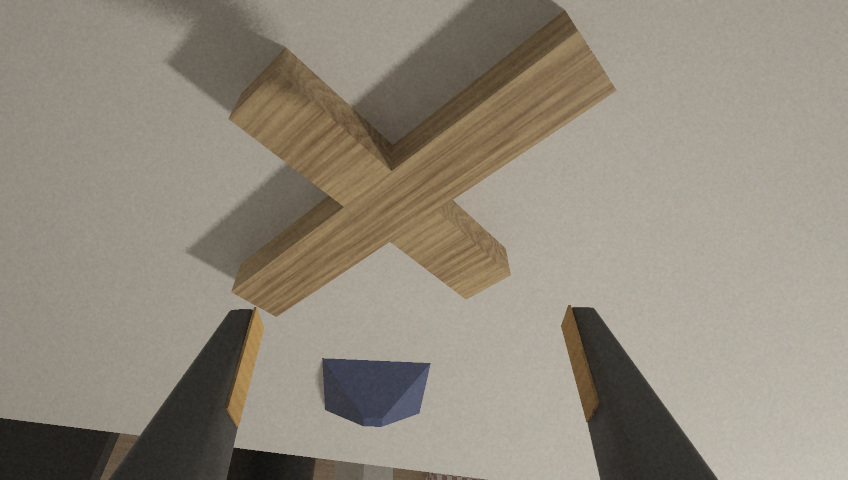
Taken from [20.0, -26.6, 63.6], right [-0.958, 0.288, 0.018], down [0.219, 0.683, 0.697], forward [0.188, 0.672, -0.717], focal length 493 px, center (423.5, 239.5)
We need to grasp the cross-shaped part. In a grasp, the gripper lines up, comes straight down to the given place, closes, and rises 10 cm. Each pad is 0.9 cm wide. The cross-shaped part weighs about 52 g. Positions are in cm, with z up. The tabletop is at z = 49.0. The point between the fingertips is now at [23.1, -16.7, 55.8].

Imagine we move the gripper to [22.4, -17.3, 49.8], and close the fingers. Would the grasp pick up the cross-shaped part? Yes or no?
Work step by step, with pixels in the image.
Open fingertips: [310, 158] and [544, 158]
Their height above the table: 0.8 cm
Way in: a finger hits the cross-shaped part at [304, 161].
Answer: No

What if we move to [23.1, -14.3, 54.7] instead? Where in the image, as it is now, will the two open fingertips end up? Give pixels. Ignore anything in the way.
[308, 333] and [563, 331]

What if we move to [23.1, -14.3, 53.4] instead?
[314, 300] and [555, 298]
